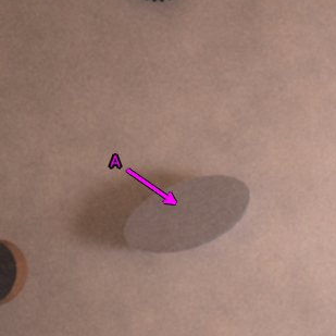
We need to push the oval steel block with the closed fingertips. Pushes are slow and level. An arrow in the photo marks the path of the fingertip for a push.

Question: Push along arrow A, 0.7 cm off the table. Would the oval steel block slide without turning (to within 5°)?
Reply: Yes.
